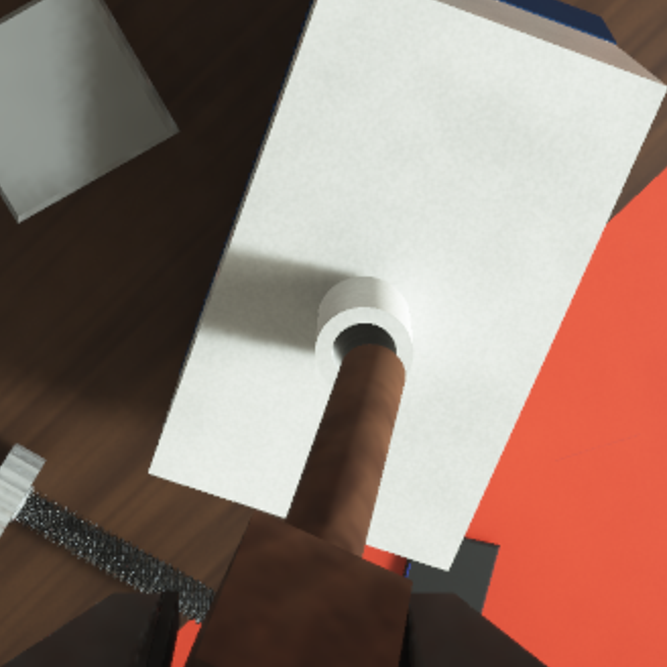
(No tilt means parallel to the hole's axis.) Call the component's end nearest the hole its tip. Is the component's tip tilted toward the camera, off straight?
Yes.
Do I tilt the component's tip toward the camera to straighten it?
No.
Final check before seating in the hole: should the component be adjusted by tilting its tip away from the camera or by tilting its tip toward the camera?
It should be adjusted by tilting its tip 3° away from the camera.
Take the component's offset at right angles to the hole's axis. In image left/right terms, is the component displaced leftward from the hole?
No
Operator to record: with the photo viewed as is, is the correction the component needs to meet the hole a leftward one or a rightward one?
Leftward
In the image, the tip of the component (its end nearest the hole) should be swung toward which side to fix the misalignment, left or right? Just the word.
left
